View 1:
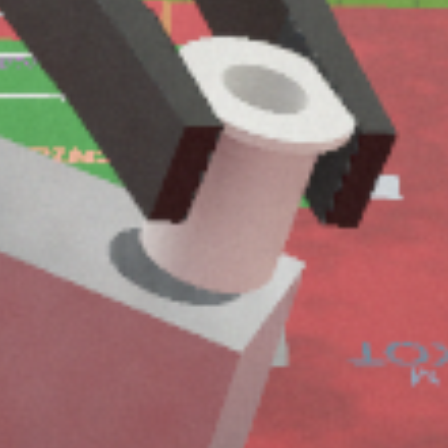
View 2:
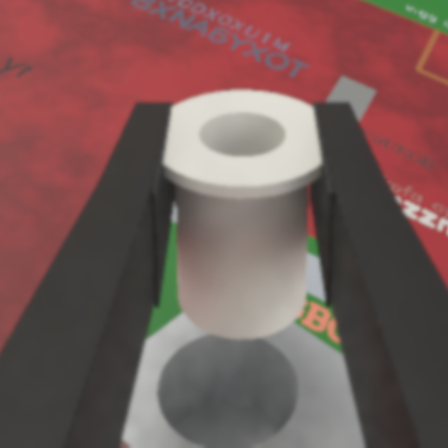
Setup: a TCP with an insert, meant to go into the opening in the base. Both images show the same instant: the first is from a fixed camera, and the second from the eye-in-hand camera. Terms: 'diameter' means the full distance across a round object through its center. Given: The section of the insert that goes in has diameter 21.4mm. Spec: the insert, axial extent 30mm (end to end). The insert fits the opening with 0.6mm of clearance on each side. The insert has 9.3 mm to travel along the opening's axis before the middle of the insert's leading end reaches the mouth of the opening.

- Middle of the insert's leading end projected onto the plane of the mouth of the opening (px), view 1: [190, 303]
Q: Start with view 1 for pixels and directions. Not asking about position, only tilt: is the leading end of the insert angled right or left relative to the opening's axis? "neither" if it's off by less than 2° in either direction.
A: neither
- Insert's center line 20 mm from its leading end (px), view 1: [245, 144]
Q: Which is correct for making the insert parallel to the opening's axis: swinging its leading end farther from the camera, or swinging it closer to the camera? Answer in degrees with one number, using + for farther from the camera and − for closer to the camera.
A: -2.3
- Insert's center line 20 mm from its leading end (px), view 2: [242, 188]
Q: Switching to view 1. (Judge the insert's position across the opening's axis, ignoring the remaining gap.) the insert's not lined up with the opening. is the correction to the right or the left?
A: to the left
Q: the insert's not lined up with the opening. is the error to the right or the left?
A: to the right
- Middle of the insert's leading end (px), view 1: [207, 252]
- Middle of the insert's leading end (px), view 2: [241, 291]
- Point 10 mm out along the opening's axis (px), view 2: [227, 338]
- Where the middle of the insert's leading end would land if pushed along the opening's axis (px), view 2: [242, 335]
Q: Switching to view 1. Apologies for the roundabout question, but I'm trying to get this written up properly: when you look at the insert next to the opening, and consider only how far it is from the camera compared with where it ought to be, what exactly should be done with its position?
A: Move it farther from the camera
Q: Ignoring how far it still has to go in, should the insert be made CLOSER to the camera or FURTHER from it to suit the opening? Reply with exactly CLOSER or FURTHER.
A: FURTHER
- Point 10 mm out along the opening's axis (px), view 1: [194, 212]
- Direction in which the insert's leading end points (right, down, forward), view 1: [-0.27, 0.83, 0.49]
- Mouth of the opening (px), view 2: [228, 386]
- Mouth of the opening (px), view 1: [176, 266]
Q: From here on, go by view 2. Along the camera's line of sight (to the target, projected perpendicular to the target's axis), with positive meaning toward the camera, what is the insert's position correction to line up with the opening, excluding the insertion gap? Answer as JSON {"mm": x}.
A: {"mm": 10.6}
